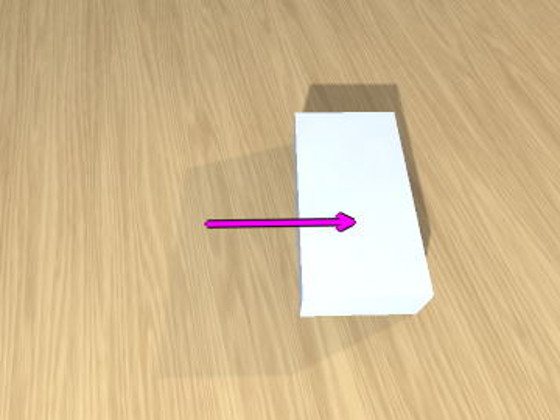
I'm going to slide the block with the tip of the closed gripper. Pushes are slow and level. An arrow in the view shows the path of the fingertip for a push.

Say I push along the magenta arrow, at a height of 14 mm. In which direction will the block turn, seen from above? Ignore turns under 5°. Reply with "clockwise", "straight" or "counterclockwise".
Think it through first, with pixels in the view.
The push goes from [208, 224] to [351, 222].
In the view, it goes mostly right.
The center of mass is at [350, 205].
The push's line passes below the center of mass.
Pushing right, below the center of mass, turns it counterclockwise.
Answer: counterclockwise
